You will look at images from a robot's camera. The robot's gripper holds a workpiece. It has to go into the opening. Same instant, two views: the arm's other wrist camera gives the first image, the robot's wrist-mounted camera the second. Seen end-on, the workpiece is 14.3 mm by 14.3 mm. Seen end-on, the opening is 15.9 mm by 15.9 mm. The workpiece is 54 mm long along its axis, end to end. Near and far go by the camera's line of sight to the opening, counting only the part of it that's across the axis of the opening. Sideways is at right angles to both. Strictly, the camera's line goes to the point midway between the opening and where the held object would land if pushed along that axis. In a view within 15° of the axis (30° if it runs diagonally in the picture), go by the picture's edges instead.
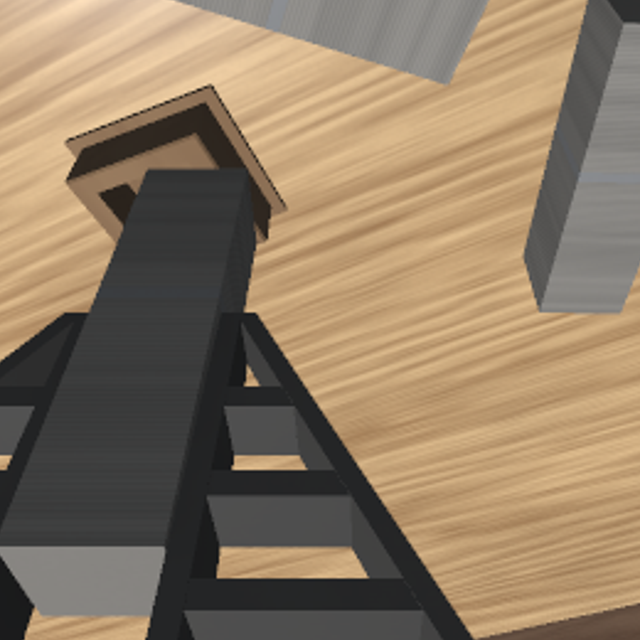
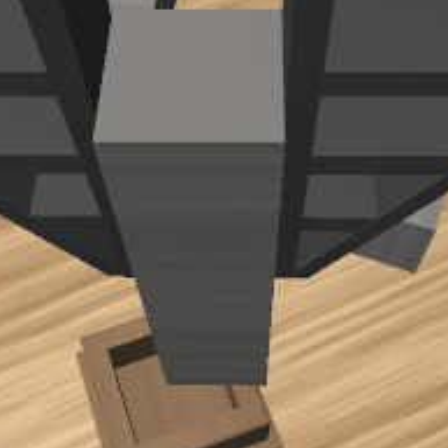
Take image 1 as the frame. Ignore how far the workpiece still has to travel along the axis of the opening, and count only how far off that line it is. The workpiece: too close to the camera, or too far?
Too close

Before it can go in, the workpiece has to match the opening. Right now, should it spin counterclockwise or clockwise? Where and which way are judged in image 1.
counterclockwise

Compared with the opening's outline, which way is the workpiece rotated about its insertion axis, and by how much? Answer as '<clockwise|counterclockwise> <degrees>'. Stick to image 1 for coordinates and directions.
clockwise 22

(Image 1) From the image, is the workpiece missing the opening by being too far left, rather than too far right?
No
